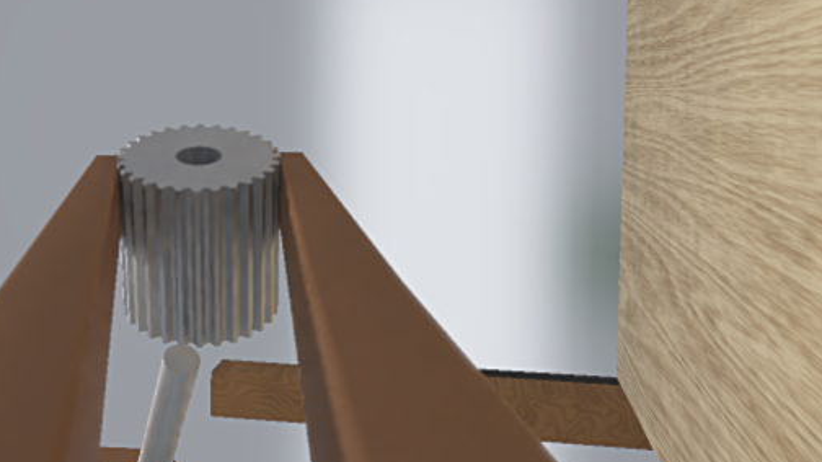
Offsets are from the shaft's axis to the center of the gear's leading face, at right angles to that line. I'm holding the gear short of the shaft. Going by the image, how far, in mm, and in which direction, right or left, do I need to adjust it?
0.6 mm, left
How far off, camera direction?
1.9 mm too close to the camera.
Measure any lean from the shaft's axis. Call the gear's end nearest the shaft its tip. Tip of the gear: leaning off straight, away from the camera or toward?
Toward
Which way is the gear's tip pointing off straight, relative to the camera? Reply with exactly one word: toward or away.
toward
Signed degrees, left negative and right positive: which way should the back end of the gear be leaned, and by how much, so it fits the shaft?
+13.6°
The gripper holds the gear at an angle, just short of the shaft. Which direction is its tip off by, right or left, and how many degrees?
Right, 13.6 degrees
